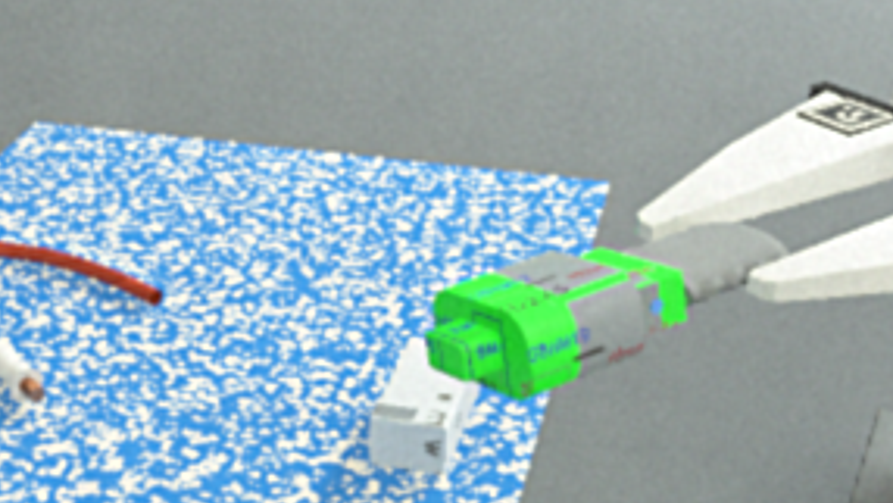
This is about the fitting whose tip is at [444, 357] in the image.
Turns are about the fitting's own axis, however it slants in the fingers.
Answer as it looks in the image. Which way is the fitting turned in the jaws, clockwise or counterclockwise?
Counterclockwise
